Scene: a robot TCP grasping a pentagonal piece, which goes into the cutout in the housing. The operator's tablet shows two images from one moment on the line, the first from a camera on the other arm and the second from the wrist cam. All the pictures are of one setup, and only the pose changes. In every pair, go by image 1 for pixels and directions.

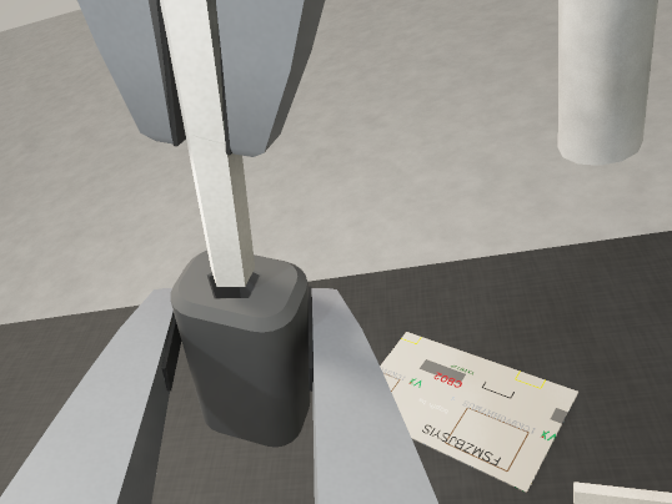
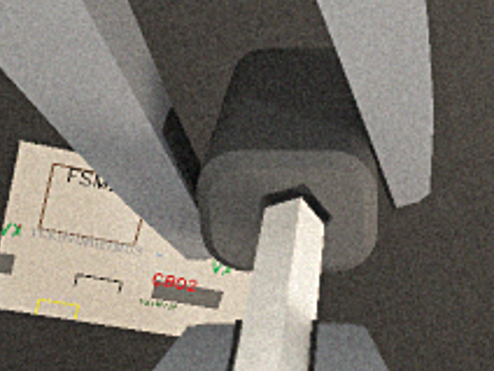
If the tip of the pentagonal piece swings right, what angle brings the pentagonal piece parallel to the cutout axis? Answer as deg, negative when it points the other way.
0

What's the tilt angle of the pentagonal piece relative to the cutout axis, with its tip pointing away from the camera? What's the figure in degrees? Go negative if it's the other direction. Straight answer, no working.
0

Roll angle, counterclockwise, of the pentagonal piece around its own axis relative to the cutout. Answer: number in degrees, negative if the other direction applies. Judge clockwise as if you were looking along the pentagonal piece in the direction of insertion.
0
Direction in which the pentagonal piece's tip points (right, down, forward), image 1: [0.03, 0.69, 0.73]
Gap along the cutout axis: 2.0 mm

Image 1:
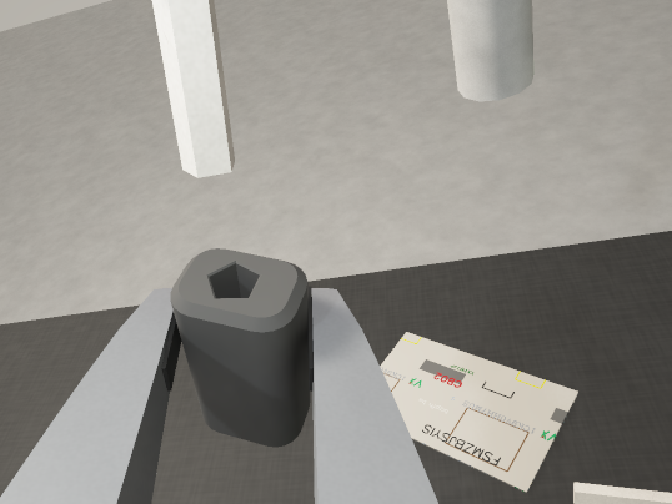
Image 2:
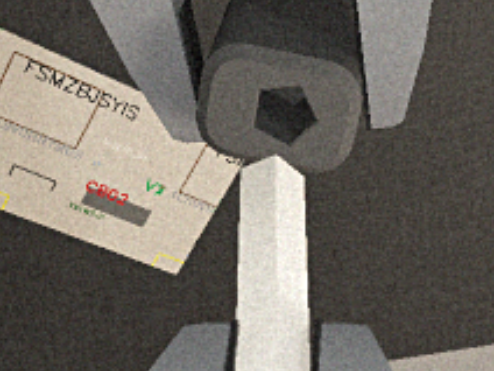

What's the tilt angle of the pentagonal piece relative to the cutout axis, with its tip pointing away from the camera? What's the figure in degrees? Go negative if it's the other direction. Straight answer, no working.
-15

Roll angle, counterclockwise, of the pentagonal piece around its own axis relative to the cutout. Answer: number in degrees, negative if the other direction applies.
+18
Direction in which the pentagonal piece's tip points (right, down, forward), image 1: [0.07, 0.85, 0.52]
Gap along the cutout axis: 26.7 mm

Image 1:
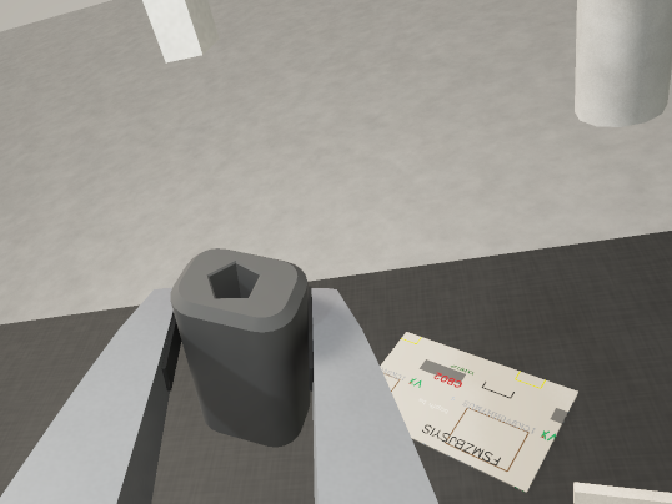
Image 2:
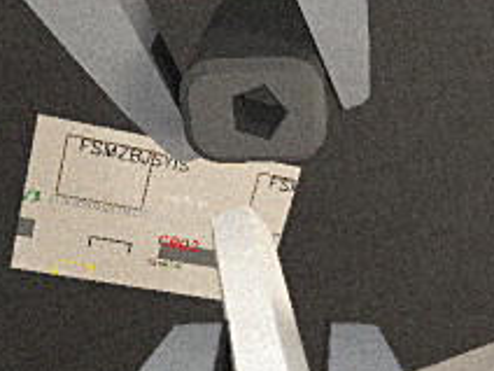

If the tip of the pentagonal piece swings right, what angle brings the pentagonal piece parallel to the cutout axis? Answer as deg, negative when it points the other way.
-10

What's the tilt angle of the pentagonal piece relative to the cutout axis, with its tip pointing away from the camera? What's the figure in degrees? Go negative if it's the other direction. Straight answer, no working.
-6

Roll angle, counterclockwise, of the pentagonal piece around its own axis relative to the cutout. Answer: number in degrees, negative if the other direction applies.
-2
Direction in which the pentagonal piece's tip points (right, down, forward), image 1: [0.22, 0.72, 0.66]
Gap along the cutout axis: 44.2 mm
